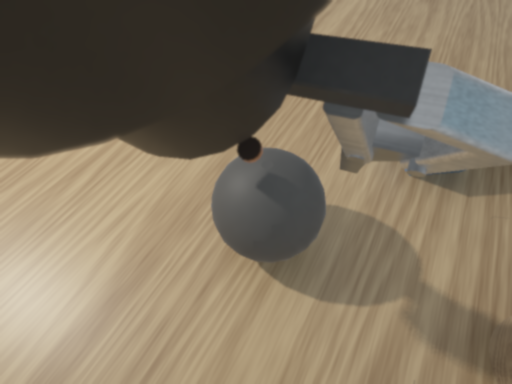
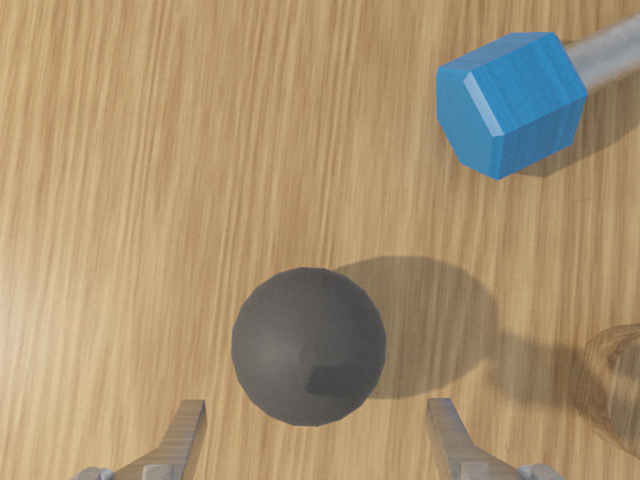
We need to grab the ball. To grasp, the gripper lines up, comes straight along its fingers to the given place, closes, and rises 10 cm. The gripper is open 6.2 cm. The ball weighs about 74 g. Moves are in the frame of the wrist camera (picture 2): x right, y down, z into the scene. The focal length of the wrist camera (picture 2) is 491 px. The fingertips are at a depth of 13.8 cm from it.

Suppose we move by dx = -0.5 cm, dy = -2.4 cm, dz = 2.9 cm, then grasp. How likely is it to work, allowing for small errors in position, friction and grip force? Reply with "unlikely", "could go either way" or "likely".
unlikely
